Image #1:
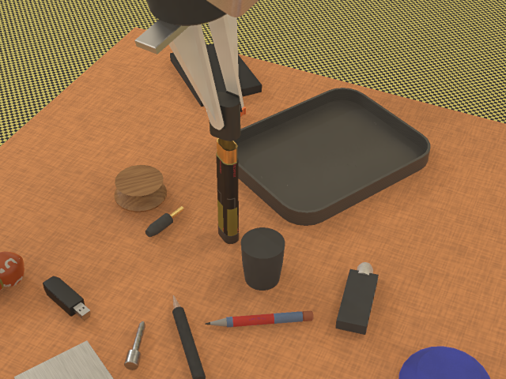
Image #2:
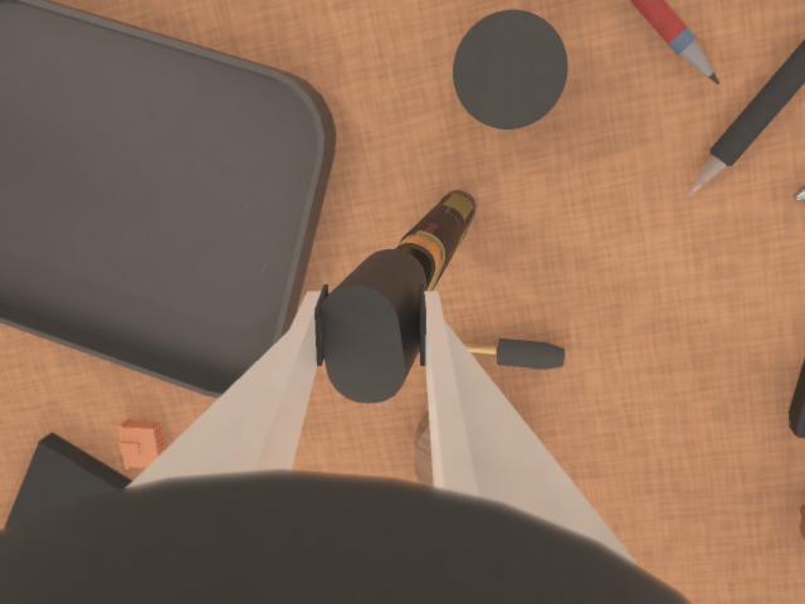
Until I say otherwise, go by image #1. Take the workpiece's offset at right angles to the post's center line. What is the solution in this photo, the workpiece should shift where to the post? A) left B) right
B

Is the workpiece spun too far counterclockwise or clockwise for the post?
Counterclockwise

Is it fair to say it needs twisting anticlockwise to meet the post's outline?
No

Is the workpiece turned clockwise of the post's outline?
No.

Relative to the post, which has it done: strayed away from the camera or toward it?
away

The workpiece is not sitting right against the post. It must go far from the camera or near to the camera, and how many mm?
Near to the camera, by 2 mm.

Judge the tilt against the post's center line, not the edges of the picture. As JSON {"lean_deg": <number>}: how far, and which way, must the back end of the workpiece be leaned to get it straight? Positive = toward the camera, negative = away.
{"lean_deg": 2}

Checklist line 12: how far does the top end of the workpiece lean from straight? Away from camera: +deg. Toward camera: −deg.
2°

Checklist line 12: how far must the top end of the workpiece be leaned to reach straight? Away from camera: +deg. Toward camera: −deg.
-2°

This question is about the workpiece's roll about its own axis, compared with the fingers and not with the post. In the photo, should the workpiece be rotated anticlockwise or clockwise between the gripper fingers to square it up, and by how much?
It should be rotated 8° clockwise between the fingers.
